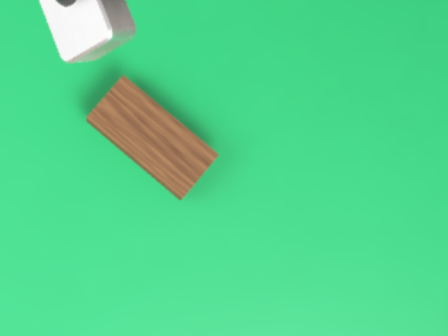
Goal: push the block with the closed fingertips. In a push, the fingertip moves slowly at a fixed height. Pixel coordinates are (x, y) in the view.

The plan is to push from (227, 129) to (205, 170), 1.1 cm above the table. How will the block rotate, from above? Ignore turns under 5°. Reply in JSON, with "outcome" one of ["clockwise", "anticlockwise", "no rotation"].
{"outcome": "clockwise"}
